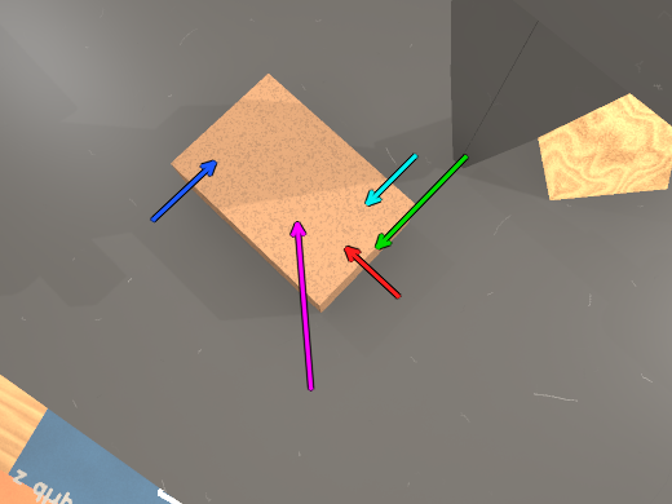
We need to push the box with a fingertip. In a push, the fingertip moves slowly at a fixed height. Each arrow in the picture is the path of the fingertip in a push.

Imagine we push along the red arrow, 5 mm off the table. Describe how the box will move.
It slides along with almost no turn.
